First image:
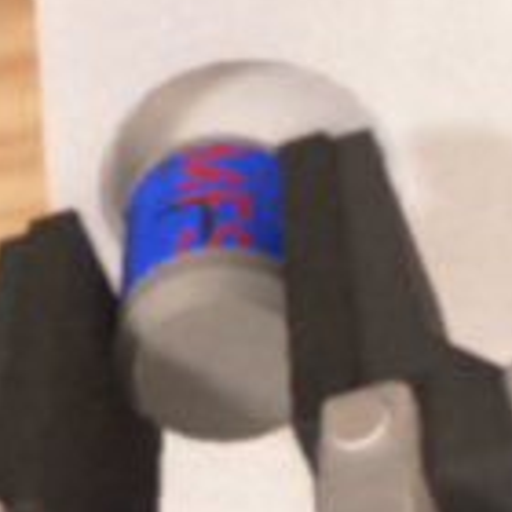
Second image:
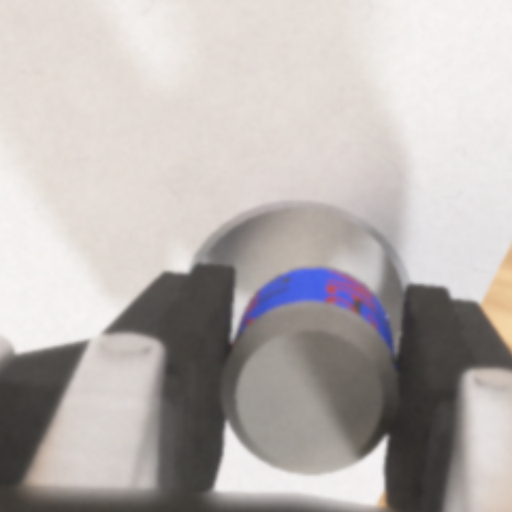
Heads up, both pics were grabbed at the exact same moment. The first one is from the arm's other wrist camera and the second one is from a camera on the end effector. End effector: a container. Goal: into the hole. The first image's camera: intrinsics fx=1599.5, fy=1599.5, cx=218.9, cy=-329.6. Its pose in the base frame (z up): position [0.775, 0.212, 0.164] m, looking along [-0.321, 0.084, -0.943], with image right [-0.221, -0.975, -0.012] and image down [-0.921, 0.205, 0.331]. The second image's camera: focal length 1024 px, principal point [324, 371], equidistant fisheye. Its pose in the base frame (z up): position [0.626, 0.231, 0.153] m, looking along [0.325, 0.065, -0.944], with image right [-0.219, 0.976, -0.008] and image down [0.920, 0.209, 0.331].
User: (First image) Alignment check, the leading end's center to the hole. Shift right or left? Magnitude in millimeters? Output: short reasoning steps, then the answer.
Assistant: Leading end at [222, 203], hole at [250, 189]
Gap along the axis ≈ 2.8 mm
Pushed straight in, it lands at [222, 187]
Its miss has a component of 27.9 px left
Scale that way ≈ 9.13 px/mm
Offset = 27.9 / 9.13 = 3.1 mm
Answer: Right, 3.1 mm
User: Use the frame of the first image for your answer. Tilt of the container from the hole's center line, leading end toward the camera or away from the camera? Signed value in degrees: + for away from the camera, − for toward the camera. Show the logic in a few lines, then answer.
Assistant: If it were straight, the container would be seen about 38° from end-on
It's seen about 38° from end-on
Its back end leans 38 - 38 = 0°
Answer: 0
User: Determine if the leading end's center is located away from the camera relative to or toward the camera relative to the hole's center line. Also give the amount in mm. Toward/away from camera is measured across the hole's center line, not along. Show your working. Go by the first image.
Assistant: The first image: leading end at [222, 203], hole at [250, 189]
The second image: leading end at [315, 336], hole at [296, 319]
Let g be the gap along the axis, d the offset away from the first image's camera, and s the offset to the right in the first image
s ≈ -3.1 mm
In the first image it looks 1.4 mm out along the axis: 0.61 g + 0.79 d + 0.01 s = 1.4
In the second image it looks 2.0 mm out along the axis: 0.28 g - 0.91 d - 0.3 s = 2.0
Solving: g = 2.8 mm, d = -0.3 mm
Answer: Toward, 0.3 mm
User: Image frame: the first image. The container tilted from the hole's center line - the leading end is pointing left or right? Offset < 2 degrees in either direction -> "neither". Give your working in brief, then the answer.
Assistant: Leading end at [222, 203]
20 mm back along its center line: [223, 337]
If it were straight, that would be at [220, 338]
The difference has a component of 2.5 px right
At about 10.41 px/mm, that's 2.5 / 10.41 = 0.2 mm
Its back end leans asin(0.2 / 20) = 1° that way, so its leading end points left
Answer: neither
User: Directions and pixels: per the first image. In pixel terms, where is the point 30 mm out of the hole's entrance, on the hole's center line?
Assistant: [252, 398]
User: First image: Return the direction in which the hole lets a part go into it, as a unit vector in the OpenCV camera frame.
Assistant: [0.01, -0.33, 0.94]
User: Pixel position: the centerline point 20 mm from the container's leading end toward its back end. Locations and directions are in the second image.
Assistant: [310, 386]
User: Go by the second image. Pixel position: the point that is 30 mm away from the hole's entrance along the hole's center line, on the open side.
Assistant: [287, 395]
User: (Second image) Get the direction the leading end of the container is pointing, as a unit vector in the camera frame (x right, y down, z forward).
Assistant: [0.02, -0.33, 0.94]
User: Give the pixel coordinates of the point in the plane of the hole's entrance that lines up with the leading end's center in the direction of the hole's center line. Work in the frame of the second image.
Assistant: [315, 330]
